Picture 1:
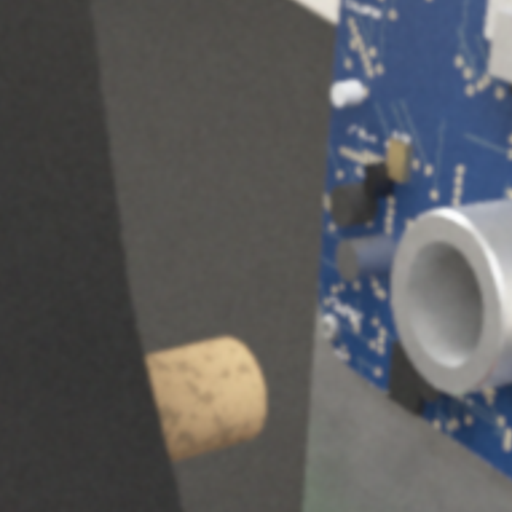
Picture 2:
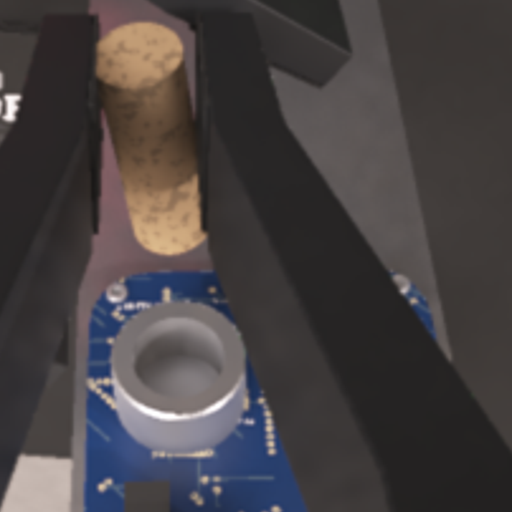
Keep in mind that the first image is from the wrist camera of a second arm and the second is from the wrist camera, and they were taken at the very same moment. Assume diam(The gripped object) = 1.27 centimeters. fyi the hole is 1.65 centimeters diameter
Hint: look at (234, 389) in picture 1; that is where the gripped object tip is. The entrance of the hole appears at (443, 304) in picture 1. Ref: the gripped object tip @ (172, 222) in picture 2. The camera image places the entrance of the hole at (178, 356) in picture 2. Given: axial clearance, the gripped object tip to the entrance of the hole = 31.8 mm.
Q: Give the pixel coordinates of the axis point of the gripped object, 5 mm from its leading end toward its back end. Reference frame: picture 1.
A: (201, 398)
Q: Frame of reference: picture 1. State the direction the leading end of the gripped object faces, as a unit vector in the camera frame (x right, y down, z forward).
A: [0.77, -0.28, 0.58]
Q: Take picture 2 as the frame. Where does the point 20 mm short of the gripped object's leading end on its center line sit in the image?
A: (155, 143)
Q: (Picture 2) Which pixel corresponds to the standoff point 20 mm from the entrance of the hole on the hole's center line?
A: (175, 293)
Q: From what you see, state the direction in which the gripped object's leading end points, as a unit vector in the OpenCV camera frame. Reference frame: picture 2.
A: [0.14, 0.66, 0.74]
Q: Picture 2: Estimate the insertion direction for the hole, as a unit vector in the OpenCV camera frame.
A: [0.05, 0.68, 0.74]
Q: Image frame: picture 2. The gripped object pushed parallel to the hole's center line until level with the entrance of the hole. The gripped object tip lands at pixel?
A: (177, 328)
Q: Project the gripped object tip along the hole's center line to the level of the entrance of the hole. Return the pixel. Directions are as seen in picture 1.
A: (438, 345)
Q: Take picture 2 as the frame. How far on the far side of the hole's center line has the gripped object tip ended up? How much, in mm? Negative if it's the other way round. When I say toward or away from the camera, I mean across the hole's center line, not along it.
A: 5.9
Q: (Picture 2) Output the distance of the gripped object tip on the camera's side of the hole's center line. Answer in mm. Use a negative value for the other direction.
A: -5.9
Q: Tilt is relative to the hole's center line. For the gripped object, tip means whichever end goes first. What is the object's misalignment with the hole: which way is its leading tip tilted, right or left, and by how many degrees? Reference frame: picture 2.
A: Right, 5.6 degrees
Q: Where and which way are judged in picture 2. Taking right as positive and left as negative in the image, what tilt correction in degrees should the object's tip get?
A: -5.6°
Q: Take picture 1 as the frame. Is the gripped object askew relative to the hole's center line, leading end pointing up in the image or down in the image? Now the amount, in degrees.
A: 1.9° up
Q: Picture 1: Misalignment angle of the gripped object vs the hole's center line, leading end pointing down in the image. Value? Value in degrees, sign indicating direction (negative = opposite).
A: -1.9
